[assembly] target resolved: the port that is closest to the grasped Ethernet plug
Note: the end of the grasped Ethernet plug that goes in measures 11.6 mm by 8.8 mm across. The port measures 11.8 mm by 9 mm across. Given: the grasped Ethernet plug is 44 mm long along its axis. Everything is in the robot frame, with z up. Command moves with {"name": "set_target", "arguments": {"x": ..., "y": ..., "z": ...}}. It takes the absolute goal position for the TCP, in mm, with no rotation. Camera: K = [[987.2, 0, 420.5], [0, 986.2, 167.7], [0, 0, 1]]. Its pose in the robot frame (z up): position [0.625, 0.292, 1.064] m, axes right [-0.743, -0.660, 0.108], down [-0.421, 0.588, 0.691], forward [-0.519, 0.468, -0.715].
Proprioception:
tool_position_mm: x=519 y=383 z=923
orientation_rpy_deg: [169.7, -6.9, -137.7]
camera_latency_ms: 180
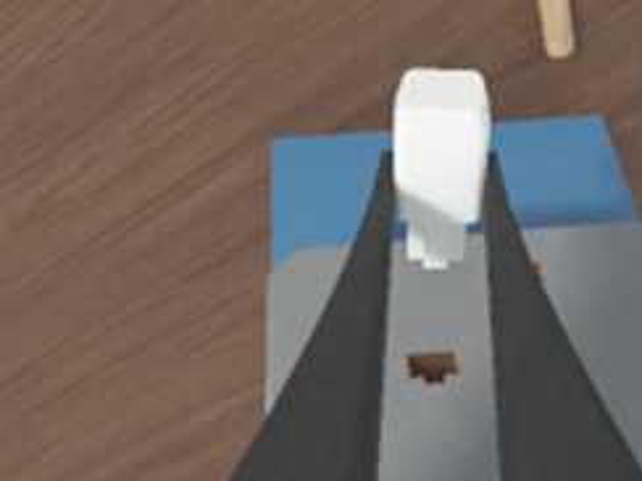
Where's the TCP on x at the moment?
519 mm
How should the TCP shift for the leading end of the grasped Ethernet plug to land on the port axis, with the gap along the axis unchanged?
{"name": "set_target", "arguments": {"x": 519, "y": 383, "z": 924}}
